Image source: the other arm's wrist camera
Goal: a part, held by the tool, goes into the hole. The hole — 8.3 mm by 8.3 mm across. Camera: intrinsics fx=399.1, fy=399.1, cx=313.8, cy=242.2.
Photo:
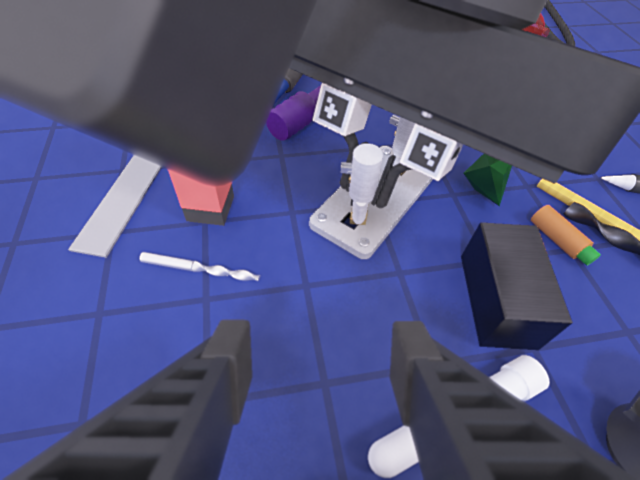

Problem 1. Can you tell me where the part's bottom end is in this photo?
[358, 218]
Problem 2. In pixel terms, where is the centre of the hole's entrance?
[351, 220]
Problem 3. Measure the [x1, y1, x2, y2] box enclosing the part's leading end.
[349, 211, 366, 225]
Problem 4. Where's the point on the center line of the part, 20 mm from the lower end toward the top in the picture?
[362, 191]
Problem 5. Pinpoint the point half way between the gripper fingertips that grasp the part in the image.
[361, 197]
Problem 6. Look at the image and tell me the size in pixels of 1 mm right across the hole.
2.0
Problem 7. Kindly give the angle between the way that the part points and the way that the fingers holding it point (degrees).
24°
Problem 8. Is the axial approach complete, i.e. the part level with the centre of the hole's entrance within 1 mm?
Yes
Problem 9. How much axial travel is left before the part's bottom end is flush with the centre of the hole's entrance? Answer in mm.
0 mm
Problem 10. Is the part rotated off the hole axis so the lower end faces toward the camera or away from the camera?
Away
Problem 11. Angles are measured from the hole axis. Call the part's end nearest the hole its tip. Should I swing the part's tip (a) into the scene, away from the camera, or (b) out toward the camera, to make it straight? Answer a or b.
b
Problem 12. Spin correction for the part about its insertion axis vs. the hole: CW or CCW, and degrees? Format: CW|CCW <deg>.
CW 28
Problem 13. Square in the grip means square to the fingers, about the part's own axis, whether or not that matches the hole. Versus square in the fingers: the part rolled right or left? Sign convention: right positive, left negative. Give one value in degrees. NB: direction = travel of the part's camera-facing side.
+28
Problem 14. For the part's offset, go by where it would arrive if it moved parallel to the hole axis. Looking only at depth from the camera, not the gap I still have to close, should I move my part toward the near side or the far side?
Toward the near side.
